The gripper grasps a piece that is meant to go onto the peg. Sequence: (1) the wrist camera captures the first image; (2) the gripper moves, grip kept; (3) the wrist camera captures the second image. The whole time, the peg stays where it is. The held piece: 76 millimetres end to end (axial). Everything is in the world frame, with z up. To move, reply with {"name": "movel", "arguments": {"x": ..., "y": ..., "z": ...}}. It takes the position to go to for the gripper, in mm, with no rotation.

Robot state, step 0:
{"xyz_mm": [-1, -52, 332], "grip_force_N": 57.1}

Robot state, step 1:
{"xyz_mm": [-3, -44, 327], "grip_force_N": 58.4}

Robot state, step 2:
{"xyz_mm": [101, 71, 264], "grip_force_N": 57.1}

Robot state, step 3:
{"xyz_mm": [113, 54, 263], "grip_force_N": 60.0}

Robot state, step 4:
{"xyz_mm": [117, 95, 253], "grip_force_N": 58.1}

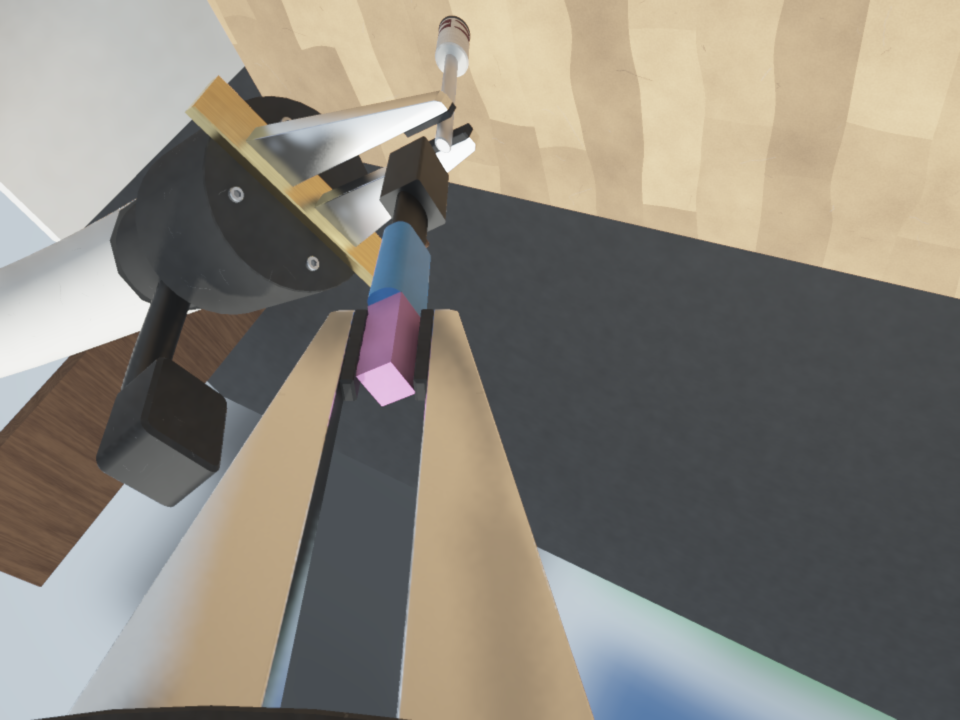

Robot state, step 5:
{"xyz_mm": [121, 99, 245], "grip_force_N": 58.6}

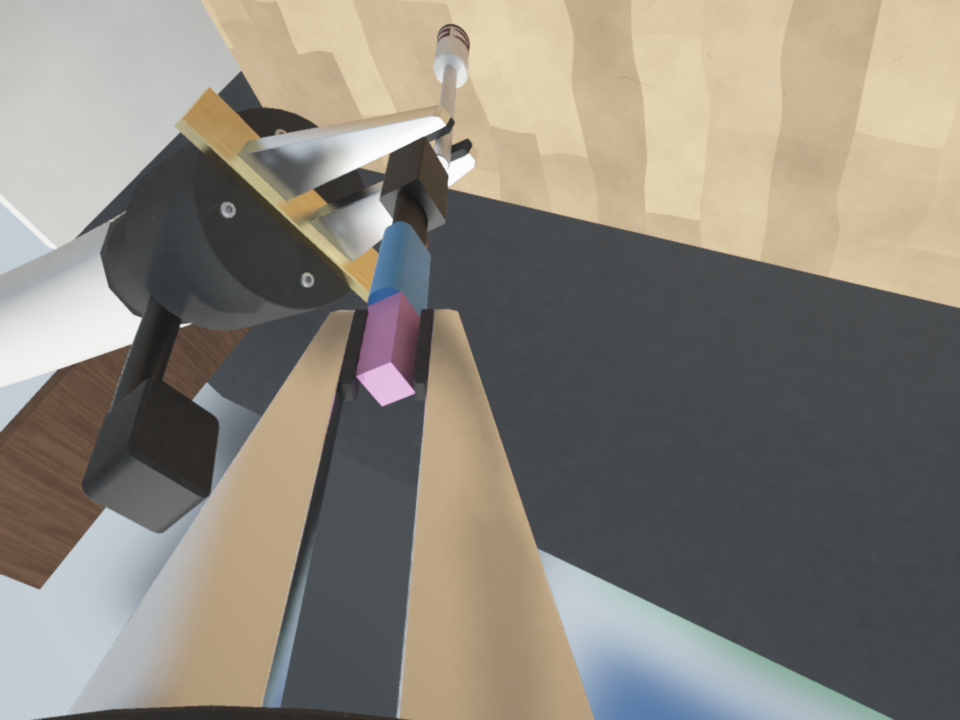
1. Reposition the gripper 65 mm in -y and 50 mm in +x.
{"name": "movel", "arguments": {"x": 171, "y": 34, "z": 245}}
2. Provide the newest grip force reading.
58.6 N
